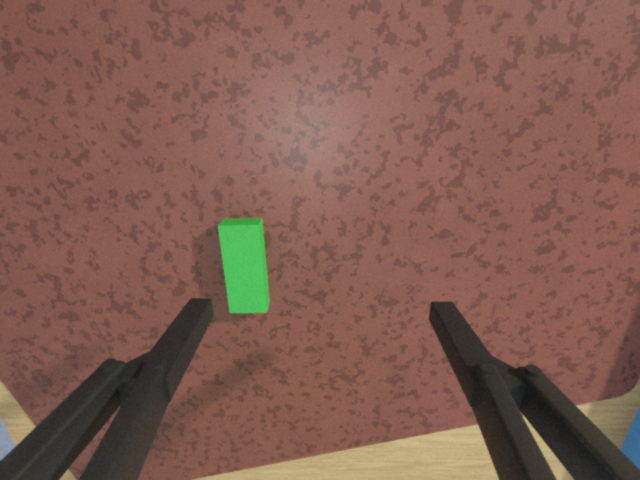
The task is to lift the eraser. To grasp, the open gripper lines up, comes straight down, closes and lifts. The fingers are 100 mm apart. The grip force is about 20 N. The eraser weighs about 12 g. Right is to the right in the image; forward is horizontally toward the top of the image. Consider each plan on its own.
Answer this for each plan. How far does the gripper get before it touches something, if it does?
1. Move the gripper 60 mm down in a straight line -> About 44 mm
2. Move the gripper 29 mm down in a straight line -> All the way
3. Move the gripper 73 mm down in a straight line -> About 45 mm
